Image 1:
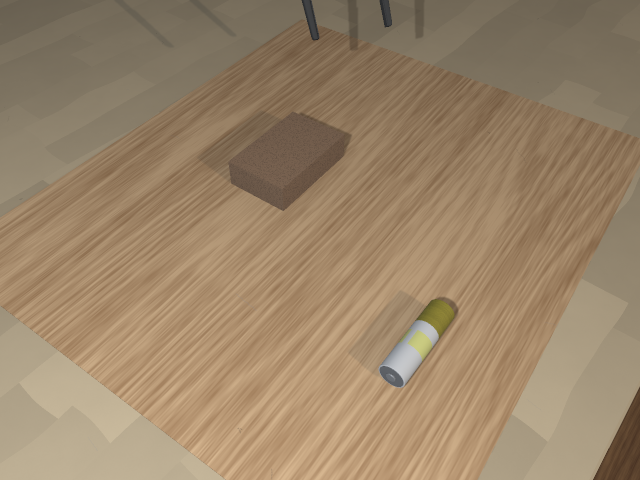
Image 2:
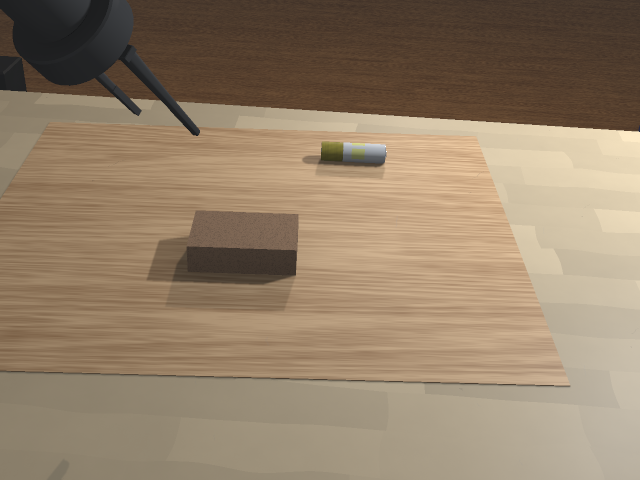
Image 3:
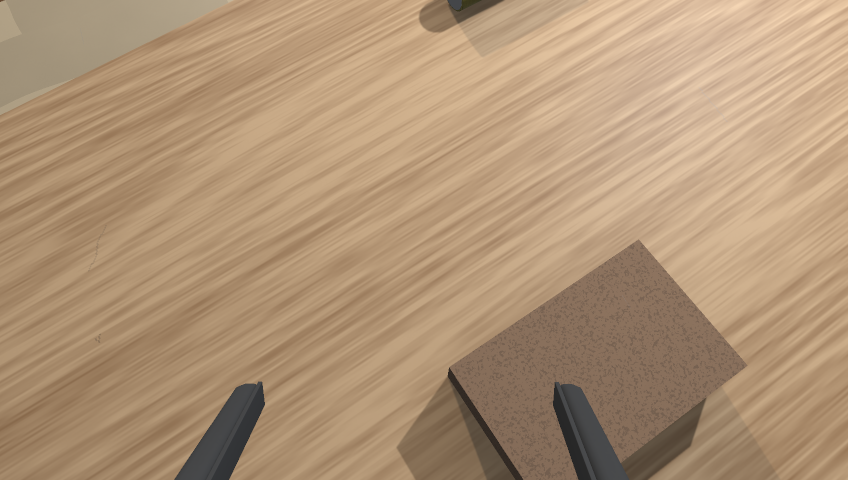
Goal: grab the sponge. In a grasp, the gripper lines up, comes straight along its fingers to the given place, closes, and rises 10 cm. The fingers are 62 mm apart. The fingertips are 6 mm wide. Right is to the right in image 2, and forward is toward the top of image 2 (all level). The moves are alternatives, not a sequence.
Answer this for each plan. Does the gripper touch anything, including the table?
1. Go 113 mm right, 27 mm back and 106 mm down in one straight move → Yes.
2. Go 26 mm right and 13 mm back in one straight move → No.
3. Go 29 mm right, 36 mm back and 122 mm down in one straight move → Yes.
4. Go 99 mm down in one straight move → Yes.
